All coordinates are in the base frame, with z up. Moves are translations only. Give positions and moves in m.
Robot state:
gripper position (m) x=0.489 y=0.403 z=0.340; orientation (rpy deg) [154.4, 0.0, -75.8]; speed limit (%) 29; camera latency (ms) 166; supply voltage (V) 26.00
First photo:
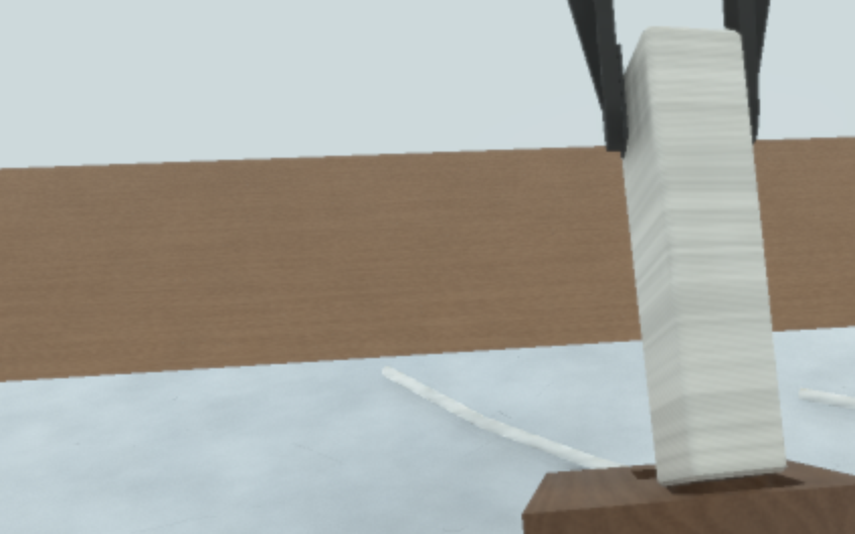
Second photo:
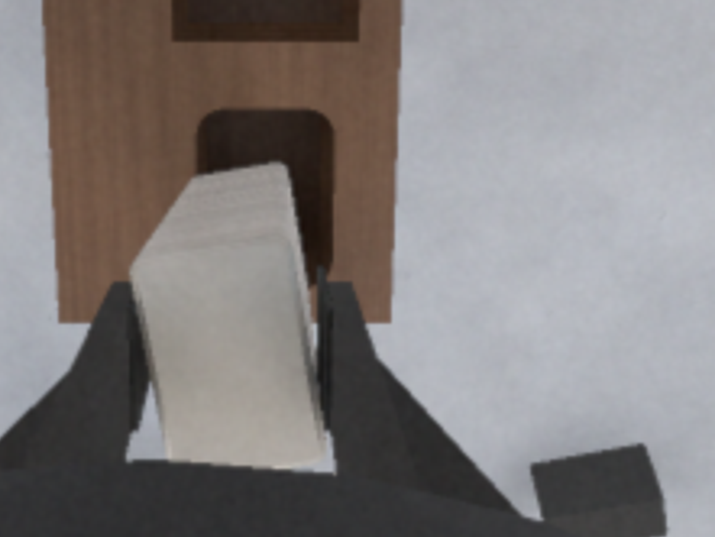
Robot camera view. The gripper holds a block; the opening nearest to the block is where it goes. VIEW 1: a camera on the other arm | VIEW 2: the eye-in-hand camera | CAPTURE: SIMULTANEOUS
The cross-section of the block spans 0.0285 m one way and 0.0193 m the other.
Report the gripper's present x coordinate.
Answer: 0.489 m

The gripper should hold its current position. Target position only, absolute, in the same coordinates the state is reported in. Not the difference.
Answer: x=0.489 y=0.403 z=0.340
